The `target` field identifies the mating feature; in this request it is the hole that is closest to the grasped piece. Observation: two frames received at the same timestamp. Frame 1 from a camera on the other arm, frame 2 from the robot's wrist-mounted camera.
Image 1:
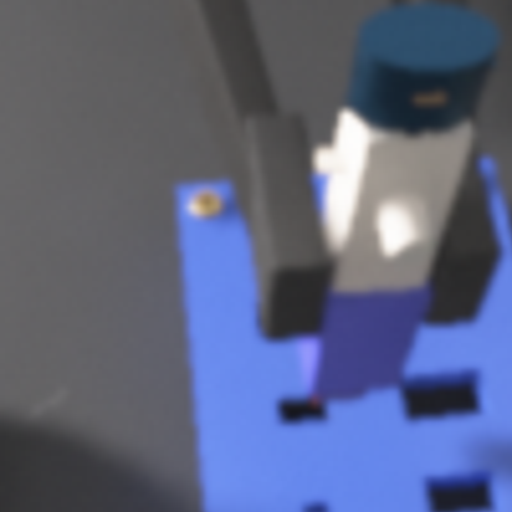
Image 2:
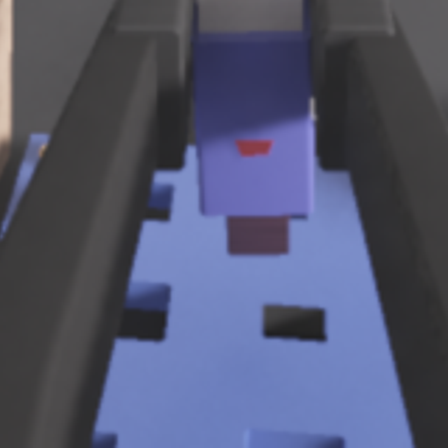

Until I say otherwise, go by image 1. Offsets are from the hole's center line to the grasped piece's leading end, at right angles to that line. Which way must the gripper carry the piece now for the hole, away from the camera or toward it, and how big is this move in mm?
Away from the camera, 1 mm.

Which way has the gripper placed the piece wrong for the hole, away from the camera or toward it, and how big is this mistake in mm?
Toward the camera, 1 mm.

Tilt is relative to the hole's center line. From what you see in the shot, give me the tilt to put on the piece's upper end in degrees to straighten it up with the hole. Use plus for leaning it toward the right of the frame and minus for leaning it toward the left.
-5.3°

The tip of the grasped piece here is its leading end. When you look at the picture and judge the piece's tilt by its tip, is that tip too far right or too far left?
The tip is too far left.

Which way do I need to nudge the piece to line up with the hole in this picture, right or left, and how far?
Left, 6 mm

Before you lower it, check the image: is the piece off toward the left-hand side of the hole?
No

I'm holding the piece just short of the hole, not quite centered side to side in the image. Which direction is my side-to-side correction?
Leftward.
